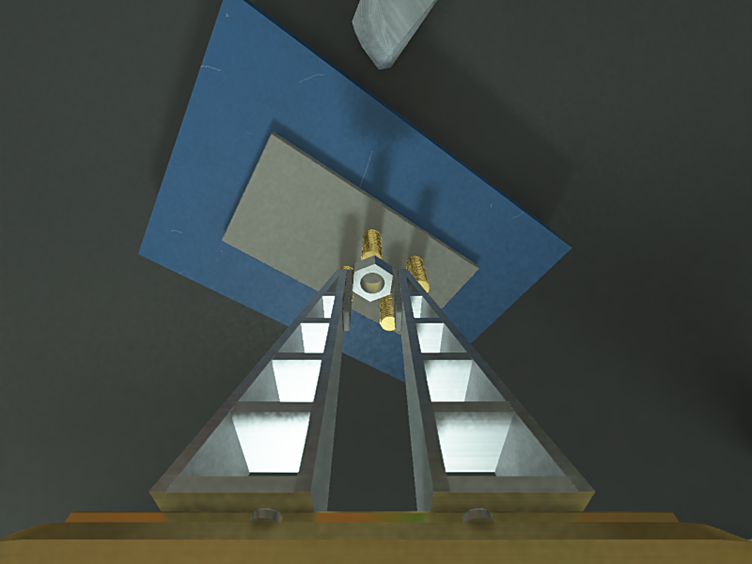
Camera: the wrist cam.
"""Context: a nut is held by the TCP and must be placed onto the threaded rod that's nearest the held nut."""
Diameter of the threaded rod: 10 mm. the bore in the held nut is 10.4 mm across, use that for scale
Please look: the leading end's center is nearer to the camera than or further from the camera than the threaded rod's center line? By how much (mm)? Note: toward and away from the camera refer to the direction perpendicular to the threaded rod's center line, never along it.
further, 1 mm

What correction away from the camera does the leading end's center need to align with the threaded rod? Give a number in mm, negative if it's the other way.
-1
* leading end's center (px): (372, 273)
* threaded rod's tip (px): (371, 260)
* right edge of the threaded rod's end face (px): (382, 260)
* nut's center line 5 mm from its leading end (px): (372, 279)
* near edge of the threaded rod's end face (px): (371, 251)
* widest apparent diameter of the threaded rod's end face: 20 px
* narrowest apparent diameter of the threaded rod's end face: 18 px
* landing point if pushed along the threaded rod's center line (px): (372, 261)
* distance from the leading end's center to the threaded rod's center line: 1 mm
